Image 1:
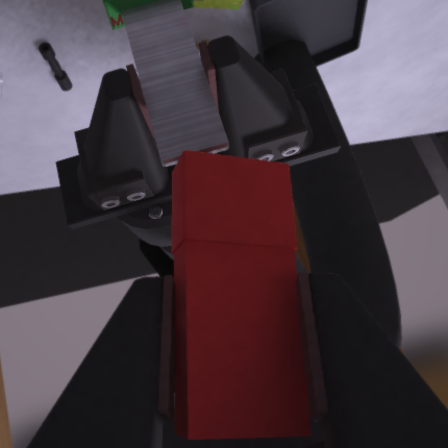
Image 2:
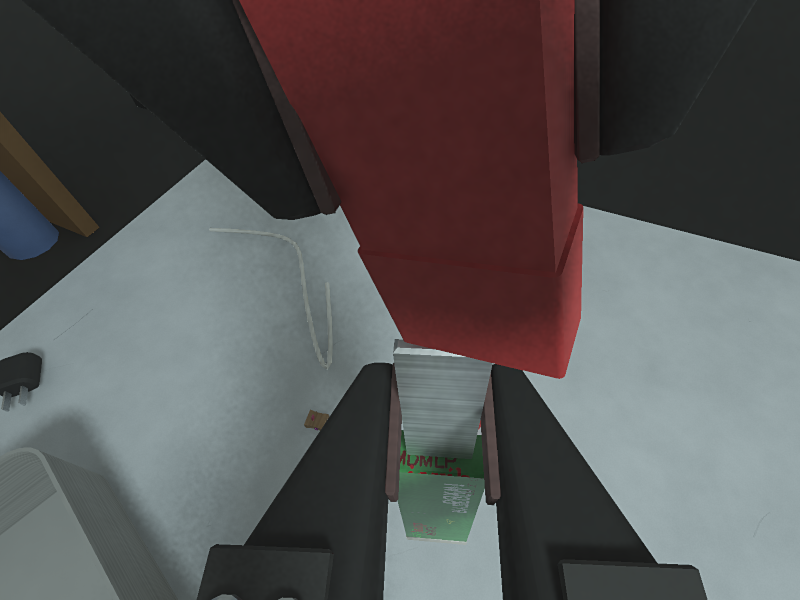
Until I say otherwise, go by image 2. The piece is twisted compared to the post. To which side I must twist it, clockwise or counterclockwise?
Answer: Counterclockwise
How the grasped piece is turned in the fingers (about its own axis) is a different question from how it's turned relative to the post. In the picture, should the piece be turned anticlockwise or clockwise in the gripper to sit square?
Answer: anticlockwise
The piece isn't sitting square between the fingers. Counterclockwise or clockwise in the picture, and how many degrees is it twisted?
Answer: Clockwise, 21°
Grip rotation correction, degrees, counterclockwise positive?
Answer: +21°
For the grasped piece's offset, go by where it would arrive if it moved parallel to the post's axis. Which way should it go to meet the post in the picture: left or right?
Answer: Left
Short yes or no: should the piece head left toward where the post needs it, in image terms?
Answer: Yes
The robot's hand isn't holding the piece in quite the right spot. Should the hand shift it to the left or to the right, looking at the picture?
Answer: It should shift it to the left.
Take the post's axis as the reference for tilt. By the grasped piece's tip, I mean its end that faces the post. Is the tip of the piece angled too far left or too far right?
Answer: Too far right
